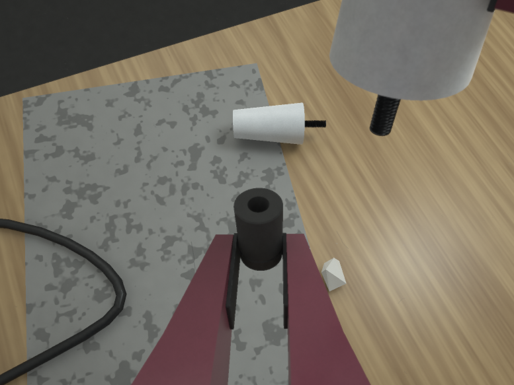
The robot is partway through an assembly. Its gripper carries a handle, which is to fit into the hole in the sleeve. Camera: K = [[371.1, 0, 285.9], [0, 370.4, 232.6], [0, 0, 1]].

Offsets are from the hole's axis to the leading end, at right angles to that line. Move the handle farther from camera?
No

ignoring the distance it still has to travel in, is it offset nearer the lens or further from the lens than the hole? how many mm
further from the lens, 9.8 mm

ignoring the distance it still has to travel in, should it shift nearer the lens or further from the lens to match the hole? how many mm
nearer the lens, 9.8 mm

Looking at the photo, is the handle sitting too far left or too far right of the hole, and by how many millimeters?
Too far right, 32.6 mm
